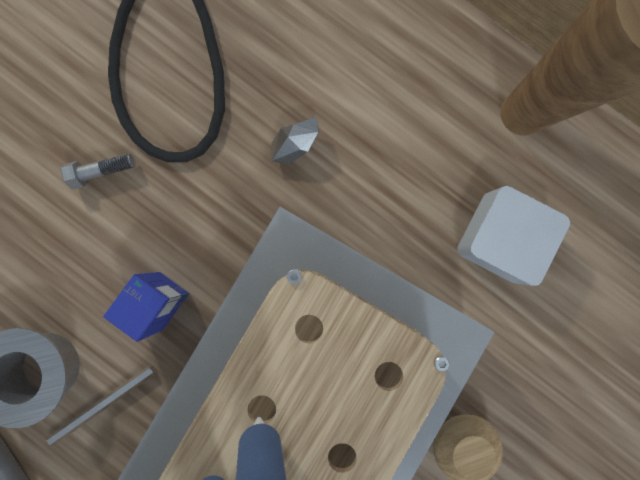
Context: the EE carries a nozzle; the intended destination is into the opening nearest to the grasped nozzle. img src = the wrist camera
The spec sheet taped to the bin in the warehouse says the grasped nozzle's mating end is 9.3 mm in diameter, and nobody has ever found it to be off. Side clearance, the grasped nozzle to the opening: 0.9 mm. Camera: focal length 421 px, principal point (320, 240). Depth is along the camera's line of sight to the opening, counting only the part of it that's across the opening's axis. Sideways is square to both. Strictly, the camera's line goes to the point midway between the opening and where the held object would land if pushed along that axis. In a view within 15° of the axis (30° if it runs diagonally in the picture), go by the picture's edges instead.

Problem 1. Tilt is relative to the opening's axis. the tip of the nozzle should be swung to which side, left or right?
right
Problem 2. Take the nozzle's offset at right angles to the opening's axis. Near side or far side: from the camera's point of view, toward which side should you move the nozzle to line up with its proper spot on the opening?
Near side
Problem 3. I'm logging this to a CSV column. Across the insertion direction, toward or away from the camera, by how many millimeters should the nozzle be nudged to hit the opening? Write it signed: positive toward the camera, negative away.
0.8
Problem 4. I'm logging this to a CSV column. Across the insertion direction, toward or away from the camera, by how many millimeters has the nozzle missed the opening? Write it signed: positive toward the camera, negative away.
-0.8
